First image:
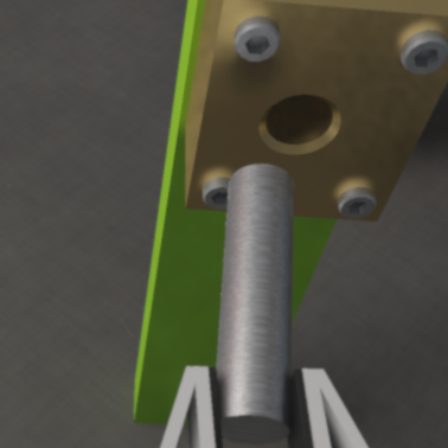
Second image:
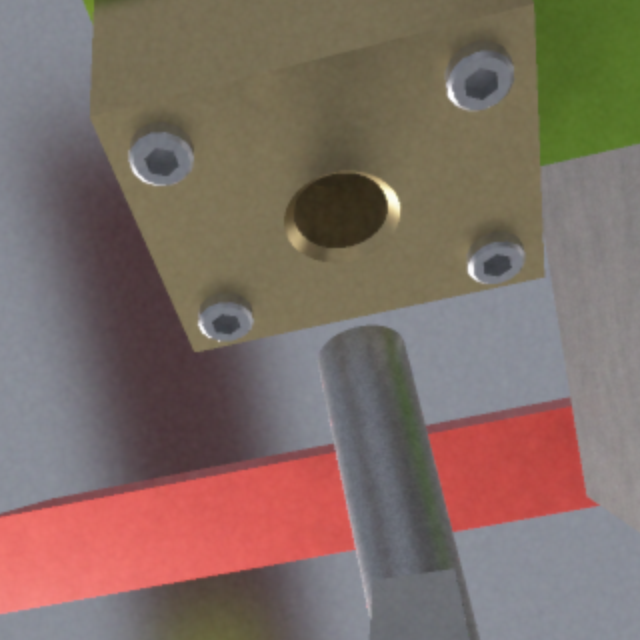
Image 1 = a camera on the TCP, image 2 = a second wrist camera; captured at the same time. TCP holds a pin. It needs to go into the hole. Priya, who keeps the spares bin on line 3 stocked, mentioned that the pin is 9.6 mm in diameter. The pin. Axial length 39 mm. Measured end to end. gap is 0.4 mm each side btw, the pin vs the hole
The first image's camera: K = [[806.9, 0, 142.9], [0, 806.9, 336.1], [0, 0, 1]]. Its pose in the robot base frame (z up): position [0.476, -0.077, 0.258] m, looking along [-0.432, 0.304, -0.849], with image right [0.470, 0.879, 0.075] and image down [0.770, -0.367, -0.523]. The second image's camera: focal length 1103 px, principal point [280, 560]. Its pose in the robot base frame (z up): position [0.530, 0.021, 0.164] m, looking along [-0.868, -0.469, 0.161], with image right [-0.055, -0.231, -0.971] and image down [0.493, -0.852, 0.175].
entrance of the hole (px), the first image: [299, 125]
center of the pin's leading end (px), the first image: [261, 185]
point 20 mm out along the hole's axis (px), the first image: [310, 225]
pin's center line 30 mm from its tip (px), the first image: [253, 368]
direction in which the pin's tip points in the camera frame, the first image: [0.10, -0.88, 0.47]
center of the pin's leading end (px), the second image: [361, 354]
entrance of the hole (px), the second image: [341, 218]
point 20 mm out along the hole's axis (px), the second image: [361, 357]
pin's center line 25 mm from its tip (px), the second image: [407, 557]
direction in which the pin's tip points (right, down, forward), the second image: [-0.14, -0.87, 0.47]
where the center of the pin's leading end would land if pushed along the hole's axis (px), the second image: [348, 265]
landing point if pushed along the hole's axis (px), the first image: [256, 120]

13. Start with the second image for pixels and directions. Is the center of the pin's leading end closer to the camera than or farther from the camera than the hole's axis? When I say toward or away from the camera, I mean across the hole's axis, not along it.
farther

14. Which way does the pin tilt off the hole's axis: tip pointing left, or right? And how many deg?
left, 4.0°

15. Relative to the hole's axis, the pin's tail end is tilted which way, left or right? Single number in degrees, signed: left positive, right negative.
-4.0

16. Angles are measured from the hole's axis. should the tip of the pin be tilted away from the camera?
yes

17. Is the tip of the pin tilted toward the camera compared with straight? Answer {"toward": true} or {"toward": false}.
{"toward": true}
